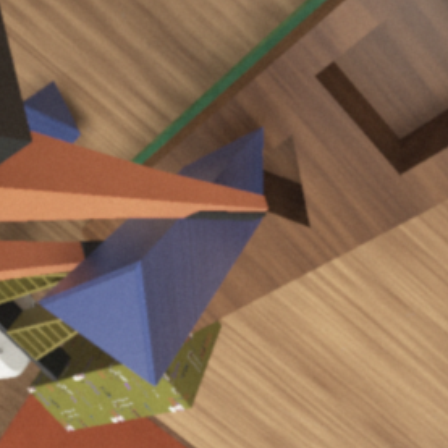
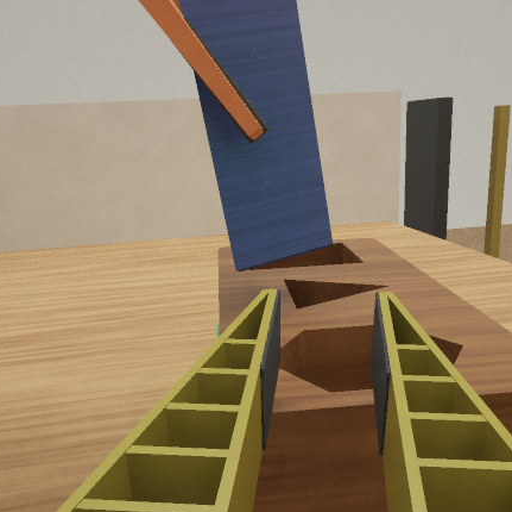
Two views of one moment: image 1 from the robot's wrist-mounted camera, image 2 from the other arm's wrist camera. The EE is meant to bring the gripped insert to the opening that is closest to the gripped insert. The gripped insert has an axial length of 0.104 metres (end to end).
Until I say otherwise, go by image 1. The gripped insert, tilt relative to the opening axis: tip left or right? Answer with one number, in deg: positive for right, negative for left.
+7
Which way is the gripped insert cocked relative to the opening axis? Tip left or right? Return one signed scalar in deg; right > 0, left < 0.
+7
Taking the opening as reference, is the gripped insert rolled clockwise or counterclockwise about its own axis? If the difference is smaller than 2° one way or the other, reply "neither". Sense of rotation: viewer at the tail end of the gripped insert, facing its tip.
Clockwise
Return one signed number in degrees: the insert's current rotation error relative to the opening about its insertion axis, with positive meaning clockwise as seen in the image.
10
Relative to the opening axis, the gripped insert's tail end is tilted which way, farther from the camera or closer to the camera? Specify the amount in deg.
4° closer
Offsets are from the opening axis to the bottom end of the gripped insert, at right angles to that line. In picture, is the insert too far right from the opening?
No
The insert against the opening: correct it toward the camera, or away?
away
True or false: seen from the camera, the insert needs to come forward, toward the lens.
False
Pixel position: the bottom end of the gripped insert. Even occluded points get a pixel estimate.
[236, 170]
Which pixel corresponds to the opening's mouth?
[271, 186]
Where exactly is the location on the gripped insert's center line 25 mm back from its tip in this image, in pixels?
[215, 195]
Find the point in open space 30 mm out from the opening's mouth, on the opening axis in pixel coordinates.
[257, 223]
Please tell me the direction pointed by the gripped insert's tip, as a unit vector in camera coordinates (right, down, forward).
[0.41, -0.45, 0.79]
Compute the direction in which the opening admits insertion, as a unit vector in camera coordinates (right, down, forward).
[0.32, -0.55, 0.77]
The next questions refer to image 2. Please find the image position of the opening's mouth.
[323, 290]
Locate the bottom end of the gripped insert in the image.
[273, 256]
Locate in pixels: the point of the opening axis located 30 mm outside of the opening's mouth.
[321, 212]
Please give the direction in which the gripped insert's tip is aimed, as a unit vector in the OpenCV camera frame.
[0.18, 0.92, 0.36]
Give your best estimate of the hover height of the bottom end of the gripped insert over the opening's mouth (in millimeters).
15
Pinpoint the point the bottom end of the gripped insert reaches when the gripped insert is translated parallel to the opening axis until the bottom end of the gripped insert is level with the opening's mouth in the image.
[275, 293]
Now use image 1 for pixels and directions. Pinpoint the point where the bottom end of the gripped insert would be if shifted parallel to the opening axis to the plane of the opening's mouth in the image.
[244, 154]
